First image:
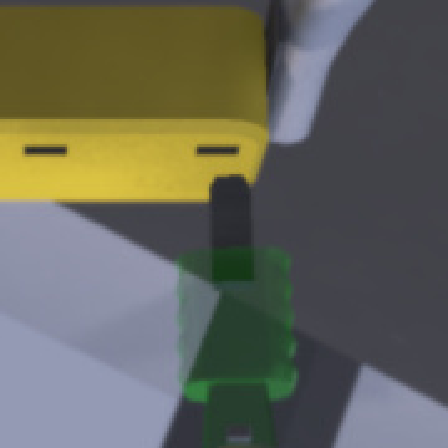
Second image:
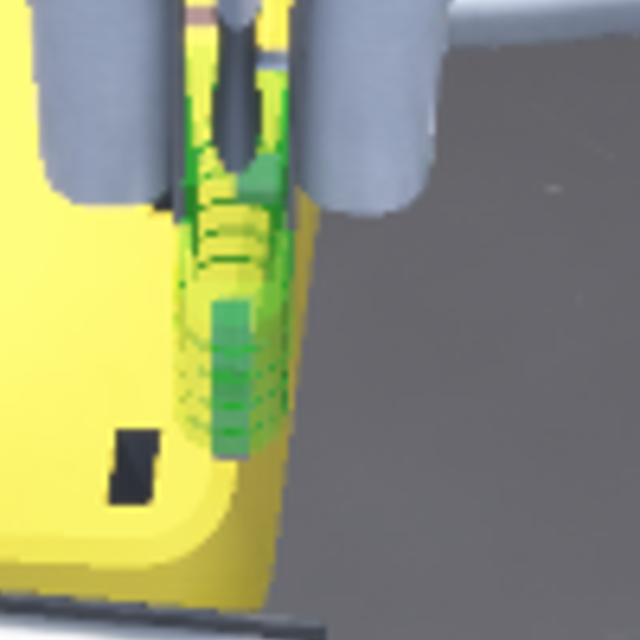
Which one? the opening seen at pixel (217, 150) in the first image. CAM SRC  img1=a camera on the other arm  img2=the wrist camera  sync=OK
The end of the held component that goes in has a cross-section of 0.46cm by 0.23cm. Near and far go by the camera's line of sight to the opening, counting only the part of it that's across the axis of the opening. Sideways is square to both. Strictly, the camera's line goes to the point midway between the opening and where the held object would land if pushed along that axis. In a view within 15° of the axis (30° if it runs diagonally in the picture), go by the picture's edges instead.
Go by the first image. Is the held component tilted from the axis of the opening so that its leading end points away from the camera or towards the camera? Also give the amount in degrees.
away, 10°
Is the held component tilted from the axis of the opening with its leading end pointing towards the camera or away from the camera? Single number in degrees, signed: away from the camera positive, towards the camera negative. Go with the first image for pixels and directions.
10
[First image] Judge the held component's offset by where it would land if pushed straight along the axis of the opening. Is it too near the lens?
Yes
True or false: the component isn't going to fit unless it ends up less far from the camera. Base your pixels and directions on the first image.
False
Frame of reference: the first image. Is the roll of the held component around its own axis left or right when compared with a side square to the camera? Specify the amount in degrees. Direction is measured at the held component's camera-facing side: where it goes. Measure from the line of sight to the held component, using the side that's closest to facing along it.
Can't tell exactly from this view: somewhere between 13° left and 16° right. A closer look or another angle would help.
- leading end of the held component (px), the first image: [229, 178]
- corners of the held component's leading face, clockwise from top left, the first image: [215, 175], [242, 174], [242, 181], [216, 182]
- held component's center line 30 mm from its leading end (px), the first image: [238, 427]
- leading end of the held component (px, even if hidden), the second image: [230, 435]
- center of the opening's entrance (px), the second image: [133, 467]
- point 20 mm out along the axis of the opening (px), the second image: [65, 321]
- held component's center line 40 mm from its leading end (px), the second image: [236, 96]
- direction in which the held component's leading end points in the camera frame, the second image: [-0.05, 0.42, 0.91]
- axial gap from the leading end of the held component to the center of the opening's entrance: 6.4 mm
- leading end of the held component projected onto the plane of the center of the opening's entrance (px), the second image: [248, 479]
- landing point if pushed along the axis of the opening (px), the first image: [227, 126]
